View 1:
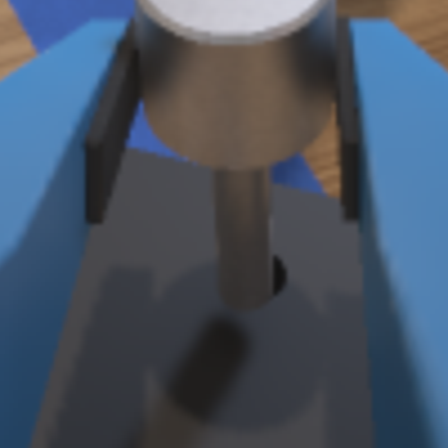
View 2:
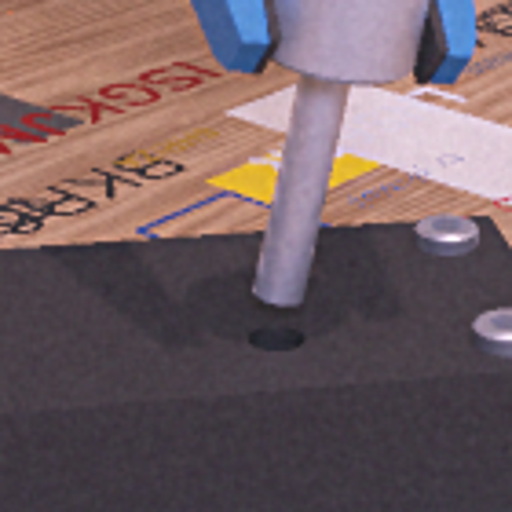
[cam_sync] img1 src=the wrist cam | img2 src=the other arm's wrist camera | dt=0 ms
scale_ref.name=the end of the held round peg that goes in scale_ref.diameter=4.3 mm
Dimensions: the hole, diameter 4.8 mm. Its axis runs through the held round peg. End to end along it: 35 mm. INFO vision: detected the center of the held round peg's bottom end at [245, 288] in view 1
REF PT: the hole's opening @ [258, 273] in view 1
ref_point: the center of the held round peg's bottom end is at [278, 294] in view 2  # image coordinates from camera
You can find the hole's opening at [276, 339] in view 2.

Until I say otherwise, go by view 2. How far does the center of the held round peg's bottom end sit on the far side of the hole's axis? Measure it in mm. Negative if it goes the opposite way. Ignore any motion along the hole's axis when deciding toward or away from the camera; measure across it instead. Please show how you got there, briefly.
View 2: lower end at [278, 294], hole at [276, 339]
View 1: lower end at [245, 288], hole at [258, 273]
Let g be the gap along the axis, d the offset away from view 2's camera, and s the offset to the right in view 2
s ≈ 0.1 mm
In view 2 it looks 3.7 mm out along the axis: 0.9 g + 0.43 d = 3.7
In view 1 it looks -1.4 mm out along the axis: 0.58 g - 0.81 d + 0.12 s = -1.4
Solving: g = 2.4 mm, d = 3.5 mm
Answer: 3.5
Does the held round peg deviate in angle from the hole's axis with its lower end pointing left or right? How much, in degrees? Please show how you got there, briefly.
Lower end at [278, 294]
20 mm back along its center line: [326, 73]
If it were straight, that would be at [280, 69]
The difference has a component of 45.5 px right
At about 12.28 px/mm, that's 45.5 / 12.28 = 3.7 mm
Its top leans asin(3.7 / 20) = 11° that way, so its lower end points left
Answer: Left, 11 degrees
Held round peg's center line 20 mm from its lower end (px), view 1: [239, 115]
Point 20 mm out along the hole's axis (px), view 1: [301, 119]
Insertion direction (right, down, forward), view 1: [-0.18, 0.70, 0.69]
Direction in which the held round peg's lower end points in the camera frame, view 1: [0.00, 0.75, 0.66]
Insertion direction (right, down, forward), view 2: [-0.03, 0.95, 0.32]
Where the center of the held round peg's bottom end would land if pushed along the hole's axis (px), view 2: [277, 321]
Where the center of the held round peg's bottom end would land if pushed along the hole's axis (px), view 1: [240, 306]
